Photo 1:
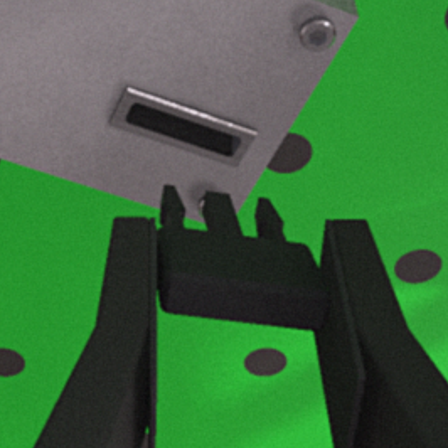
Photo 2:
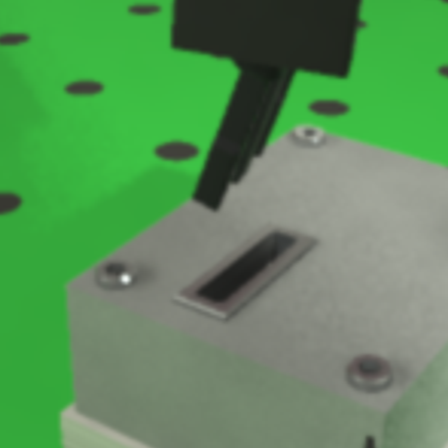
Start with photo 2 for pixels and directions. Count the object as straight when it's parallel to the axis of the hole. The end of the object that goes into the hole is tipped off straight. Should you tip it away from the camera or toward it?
toward
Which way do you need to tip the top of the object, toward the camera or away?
away
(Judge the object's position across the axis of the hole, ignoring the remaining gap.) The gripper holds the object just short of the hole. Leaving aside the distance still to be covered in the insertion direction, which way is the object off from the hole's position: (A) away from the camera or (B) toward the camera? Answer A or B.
B
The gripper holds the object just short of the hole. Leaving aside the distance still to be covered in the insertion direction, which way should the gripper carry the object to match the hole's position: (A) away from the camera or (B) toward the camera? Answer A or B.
A
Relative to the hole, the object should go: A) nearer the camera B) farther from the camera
B
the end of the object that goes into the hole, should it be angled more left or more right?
right
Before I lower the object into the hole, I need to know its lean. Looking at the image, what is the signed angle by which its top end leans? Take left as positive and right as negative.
-18°
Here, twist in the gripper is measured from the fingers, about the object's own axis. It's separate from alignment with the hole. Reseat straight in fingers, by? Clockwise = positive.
-9°
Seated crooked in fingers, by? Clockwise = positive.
+9°
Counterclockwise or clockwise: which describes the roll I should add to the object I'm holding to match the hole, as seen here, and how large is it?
Clockwise, 13°.
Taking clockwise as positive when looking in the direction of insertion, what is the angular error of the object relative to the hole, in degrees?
-13°
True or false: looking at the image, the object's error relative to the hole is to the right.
False
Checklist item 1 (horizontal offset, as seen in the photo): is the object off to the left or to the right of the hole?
Left
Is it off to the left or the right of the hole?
left
